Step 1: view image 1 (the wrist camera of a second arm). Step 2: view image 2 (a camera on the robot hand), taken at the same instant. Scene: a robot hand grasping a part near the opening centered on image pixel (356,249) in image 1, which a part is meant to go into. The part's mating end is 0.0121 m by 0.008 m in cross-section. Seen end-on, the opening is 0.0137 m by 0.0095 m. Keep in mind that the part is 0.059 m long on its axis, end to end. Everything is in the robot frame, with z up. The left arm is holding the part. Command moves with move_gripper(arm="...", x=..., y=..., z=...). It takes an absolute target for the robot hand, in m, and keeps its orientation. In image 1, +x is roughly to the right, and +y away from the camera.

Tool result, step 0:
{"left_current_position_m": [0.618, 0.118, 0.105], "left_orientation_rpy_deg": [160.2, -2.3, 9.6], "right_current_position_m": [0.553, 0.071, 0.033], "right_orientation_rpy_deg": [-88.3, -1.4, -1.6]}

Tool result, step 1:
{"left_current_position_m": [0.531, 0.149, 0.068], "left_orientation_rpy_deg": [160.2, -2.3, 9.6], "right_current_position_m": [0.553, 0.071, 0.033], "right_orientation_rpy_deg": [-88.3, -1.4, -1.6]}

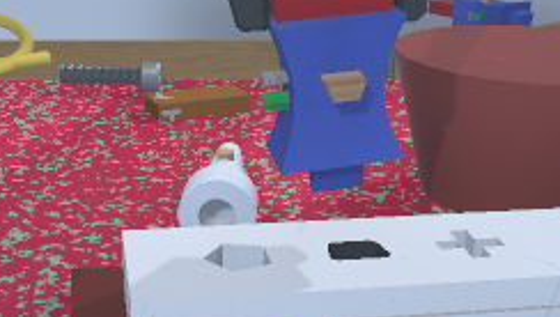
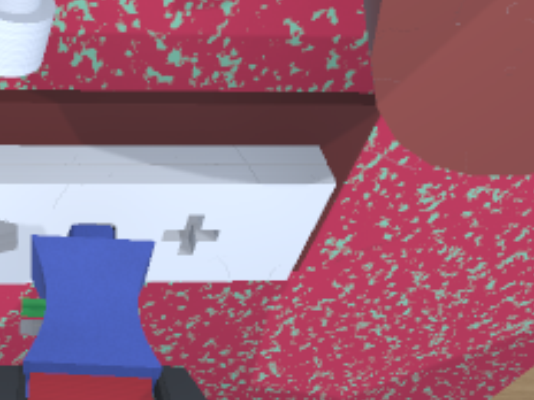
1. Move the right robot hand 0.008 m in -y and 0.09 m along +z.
move_gripper(arm="right", x=0.553, y=0.063, z=0.123)

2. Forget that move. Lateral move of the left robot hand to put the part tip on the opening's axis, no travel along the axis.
move_gripper(arm="left", x=0.536, y=0.137, z=0.068)

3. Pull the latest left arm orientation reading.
[160.2, -2.3, 9.6]
